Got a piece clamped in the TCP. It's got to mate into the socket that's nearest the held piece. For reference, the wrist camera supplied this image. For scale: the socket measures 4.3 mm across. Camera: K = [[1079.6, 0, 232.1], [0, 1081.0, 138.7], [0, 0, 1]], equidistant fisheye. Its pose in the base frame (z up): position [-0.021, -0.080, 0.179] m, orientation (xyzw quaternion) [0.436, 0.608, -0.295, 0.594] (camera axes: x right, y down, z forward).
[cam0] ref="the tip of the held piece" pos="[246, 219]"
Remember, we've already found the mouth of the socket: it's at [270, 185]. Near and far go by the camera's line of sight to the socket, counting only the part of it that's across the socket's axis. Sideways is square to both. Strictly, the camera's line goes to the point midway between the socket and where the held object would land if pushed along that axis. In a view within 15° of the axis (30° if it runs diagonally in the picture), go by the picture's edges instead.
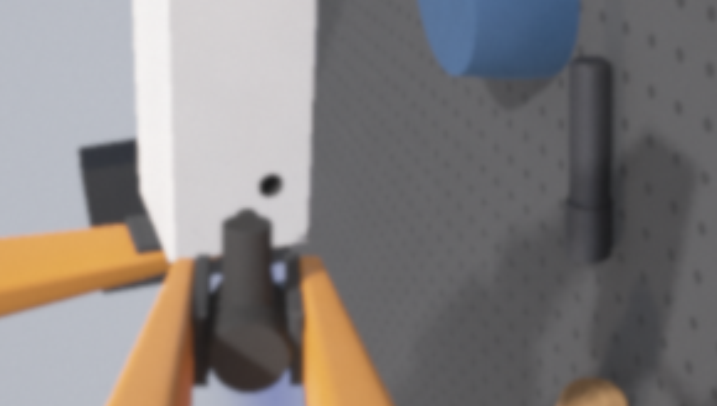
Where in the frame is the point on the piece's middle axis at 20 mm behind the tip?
[247, 275]
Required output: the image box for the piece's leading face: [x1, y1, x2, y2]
[233, 207, 260, 232]
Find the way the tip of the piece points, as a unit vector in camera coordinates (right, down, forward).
[0.01, -0.30, 0.95]
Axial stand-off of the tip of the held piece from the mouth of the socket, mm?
7.5 mm
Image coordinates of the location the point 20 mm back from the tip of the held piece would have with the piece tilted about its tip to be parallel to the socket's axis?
[287, 291]
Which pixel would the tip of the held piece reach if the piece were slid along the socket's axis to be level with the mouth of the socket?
[233, 196]
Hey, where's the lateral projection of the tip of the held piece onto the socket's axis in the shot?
[285, 208]
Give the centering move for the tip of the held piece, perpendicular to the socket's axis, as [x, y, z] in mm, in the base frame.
[-0.5, -0.5, -6.1]
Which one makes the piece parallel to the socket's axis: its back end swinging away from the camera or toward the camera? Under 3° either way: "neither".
Away
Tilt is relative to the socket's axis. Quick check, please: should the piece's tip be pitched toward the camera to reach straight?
Yes
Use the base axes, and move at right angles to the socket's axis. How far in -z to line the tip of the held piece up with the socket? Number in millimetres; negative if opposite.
6.1
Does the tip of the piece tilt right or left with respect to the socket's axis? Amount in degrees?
10° right
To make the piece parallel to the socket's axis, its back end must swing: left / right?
Right
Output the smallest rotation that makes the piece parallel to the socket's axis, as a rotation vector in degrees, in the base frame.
[-15, -1, -10]
